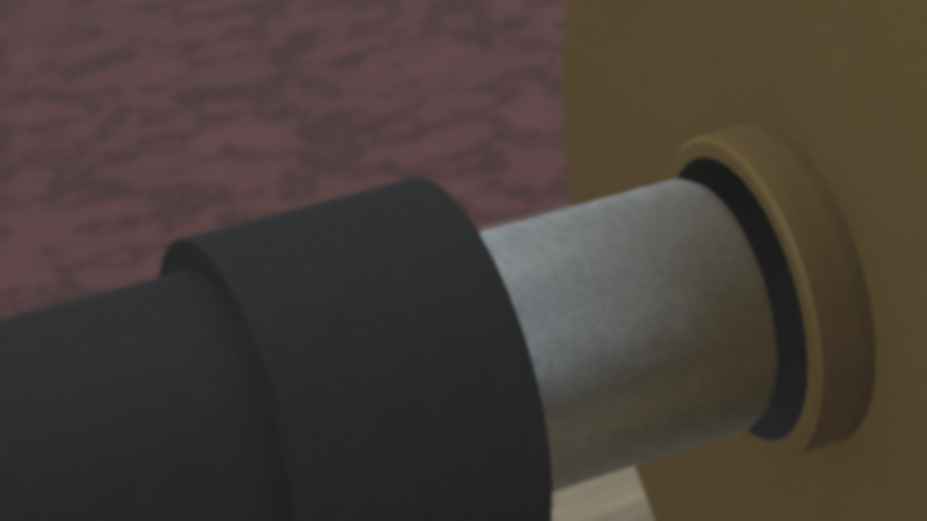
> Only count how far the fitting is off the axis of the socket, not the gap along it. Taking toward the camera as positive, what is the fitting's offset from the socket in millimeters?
2 mm
